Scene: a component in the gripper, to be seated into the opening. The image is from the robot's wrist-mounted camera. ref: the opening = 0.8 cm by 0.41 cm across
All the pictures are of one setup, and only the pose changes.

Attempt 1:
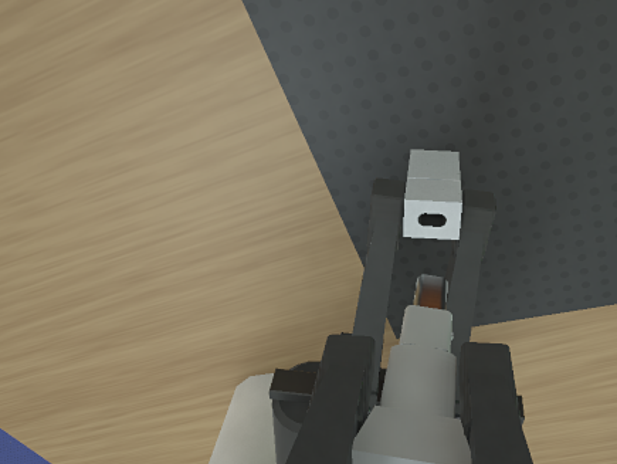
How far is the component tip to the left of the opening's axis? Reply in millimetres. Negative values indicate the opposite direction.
-0.5
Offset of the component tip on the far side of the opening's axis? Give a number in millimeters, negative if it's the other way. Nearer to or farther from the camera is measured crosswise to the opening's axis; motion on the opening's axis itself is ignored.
4.4
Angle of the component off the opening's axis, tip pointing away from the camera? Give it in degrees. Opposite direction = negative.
0
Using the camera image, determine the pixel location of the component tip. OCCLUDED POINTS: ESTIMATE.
(432,281)
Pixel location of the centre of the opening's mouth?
(432,220)

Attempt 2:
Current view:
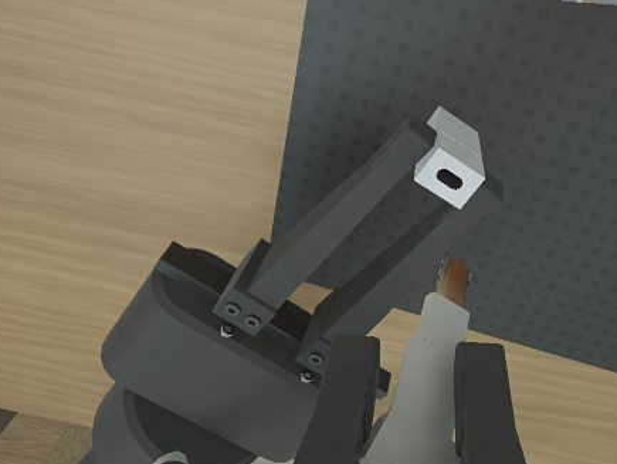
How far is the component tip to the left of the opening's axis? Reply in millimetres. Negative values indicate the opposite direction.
-0.9
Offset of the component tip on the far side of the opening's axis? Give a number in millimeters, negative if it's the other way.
9.4
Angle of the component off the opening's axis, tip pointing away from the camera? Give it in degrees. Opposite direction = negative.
-11
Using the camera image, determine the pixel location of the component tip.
(456,266)
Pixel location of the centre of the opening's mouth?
(449,179)

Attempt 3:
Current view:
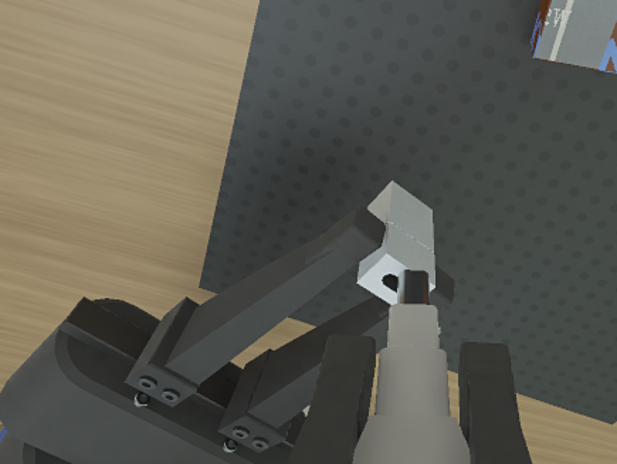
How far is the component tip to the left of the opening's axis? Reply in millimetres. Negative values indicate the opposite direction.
-4.1
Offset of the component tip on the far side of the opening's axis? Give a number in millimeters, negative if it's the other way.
-3.7
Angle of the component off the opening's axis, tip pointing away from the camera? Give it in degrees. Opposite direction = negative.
0
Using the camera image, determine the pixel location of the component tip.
(413,275)
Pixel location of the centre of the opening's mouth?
(396,284)
